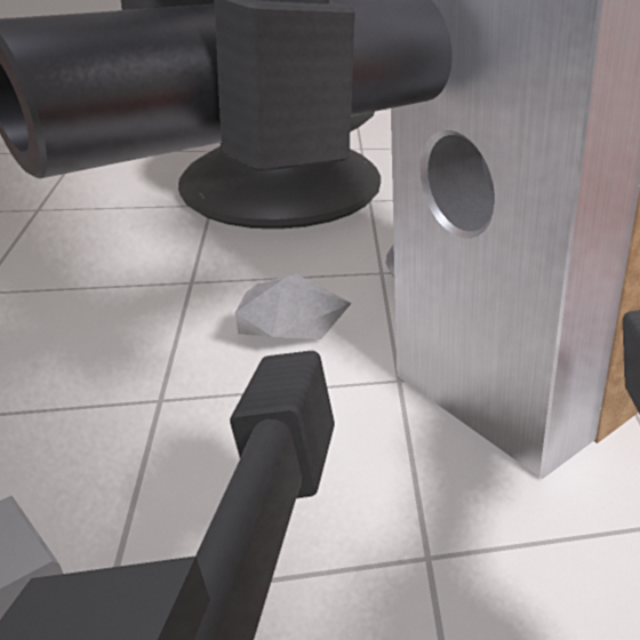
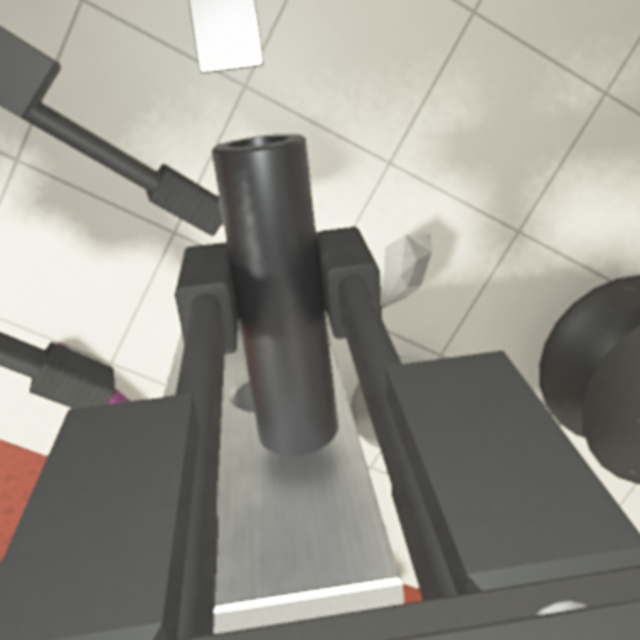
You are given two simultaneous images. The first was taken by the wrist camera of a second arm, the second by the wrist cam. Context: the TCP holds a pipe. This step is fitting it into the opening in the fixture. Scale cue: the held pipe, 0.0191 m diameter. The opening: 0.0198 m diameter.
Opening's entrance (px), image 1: (455, 185)
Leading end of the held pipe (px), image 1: (416, 47)
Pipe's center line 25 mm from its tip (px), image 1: (298, 63)
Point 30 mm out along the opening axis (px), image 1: (330, 225)
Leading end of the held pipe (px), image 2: (298, 428)
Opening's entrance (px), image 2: (268, 389)
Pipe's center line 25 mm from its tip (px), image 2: (284, 332)
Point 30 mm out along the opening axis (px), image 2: (254, 290)
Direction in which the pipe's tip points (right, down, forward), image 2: [0.12, 0.95, 0.30]
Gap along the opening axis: 4 mm
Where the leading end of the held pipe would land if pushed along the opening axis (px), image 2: (300, 444)
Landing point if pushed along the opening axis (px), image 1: (434, 45)
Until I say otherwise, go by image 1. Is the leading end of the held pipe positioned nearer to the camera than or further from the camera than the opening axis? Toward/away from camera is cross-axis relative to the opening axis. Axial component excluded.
Nearer
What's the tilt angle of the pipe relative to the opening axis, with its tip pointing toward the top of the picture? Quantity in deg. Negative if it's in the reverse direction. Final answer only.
-1
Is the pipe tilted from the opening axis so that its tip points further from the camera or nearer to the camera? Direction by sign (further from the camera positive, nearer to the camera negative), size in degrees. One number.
1
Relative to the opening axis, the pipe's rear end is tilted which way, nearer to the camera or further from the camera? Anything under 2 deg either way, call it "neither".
neither
